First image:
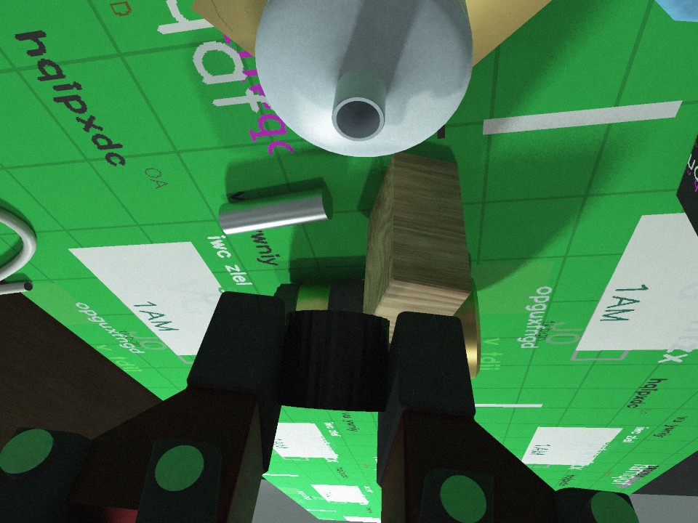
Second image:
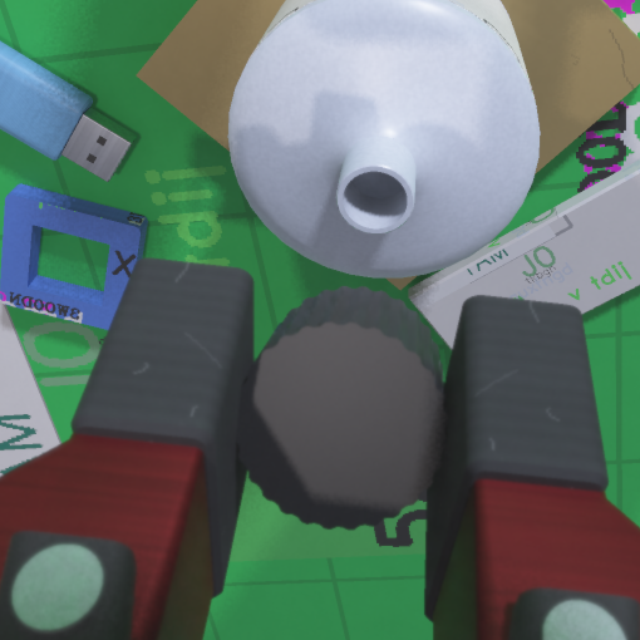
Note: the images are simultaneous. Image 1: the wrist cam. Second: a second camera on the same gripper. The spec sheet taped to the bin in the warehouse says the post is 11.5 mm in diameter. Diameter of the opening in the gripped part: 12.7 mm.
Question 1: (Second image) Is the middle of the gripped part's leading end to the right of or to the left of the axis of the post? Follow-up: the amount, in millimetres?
0.1 mm right

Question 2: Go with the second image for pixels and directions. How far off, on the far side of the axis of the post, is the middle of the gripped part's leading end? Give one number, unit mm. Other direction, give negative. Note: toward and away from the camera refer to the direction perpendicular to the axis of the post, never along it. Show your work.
The second image: leading end at (353, 373), post at (375, 200)
The first image: leading end at (337, 318), post at (358, 120)
Let g be the gap along the axis, d the offset away from the second image's camera, and s the offset to the right in the second image
s ≈ 0.1 mm
In the second image it looks 16.4 mm out along the axis: 0.47 g + 0.88 d = 16.4
In the first image it looks 31.0 mm out along the axis: 0.58 g - 0.81 d - 0.02 s = 31.0
Solving: g = 45.5 mm, d = -5.7 mm
So: -5.7

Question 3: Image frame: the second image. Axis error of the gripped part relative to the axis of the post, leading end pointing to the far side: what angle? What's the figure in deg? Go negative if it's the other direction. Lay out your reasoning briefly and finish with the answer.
If it were straight, the gripped part would be seen about 40° from end-on
It's seen about 18° from end-on
Its tail end leans 40 - 18 = 22° to the near side, so its leading end points to the far side
So: +22

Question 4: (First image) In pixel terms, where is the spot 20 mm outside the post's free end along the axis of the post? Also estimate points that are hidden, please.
(352, 185)

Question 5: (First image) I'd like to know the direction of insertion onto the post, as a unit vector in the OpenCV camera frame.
[0.07, -0.79, 0.60]

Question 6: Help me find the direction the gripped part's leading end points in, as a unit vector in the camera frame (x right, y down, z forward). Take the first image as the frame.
[0.06, -0.96, 0.27]

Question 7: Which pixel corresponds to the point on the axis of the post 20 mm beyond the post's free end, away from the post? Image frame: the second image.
(365, 275)

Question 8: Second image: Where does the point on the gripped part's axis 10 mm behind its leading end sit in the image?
(344, 410)

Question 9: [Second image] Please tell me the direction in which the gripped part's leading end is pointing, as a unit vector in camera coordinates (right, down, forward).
[0.05, -0.10, 0.99]

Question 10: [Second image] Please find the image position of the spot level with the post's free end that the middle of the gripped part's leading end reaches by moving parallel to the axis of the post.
(380, 166)

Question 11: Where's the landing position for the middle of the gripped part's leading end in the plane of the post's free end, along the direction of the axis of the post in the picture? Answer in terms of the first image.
(354, 141)

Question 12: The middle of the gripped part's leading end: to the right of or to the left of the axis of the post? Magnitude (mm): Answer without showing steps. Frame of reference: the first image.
0.3 mm left

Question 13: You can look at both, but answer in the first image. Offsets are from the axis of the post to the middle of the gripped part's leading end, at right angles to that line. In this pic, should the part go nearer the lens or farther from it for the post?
Nearer

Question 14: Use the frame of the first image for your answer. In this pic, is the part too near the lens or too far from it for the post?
Too far
